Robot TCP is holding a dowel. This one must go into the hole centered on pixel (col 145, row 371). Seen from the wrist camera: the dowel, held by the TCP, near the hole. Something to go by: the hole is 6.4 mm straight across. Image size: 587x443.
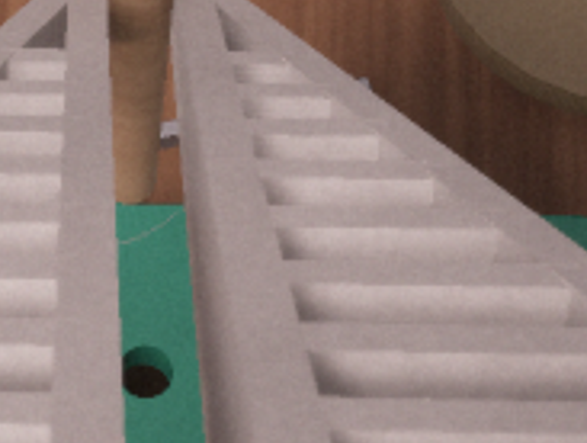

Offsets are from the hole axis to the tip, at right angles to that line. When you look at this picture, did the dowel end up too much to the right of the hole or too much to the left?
left

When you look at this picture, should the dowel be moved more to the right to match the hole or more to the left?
right

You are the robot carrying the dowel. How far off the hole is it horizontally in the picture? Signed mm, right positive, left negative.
-3.6 mm

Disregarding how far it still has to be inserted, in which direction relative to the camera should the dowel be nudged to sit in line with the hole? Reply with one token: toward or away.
toward

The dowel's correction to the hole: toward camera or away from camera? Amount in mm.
Toward camera, 11.4 mm.

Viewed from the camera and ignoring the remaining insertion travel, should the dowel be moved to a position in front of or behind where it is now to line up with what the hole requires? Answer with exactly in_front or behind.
in_front
